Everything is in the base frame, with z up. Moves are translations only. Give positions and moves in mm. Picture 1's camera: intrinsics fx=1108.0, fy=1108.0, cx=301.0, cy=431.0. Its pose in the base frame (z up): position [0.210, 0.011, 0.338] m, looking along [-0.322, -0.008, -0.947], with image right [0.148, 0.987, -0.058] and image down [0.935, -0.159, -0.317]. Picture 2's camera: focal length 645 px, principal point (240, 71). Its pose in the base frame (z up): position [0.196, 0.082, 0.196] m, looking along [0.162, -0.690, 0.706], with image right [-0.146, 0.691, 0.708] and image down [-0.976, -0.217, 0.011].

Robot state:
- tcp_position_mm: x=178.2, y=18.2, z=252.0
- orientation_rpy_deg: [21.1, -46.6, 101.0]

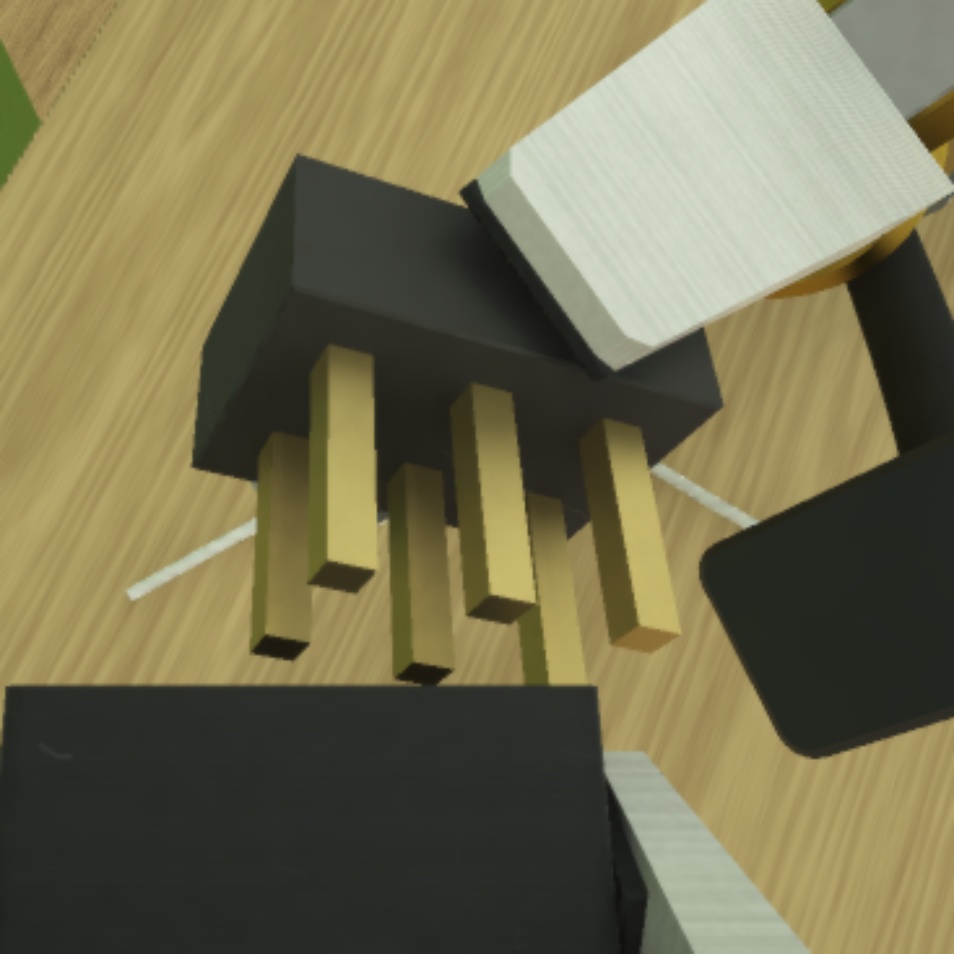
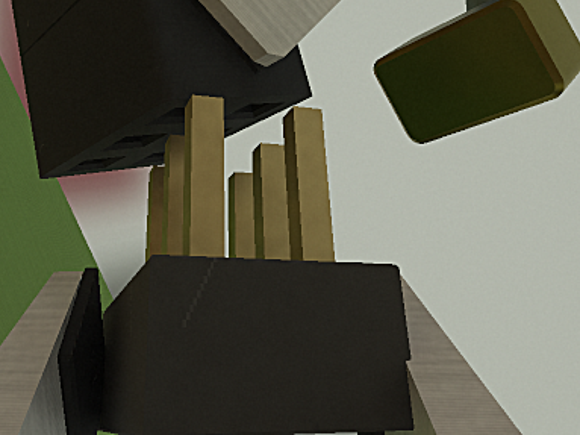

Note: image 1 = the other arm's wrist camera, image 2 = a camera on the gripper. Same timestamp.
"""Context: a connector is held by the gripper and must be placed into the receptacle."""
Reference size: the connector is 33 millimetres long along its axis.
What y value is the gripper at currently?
18.2
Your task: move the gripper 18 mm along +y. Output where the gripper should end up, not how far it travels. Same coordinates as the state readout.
x=178.2, y=36.2, z=252.0
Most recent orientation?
[21.1, -46.6, 101.0]
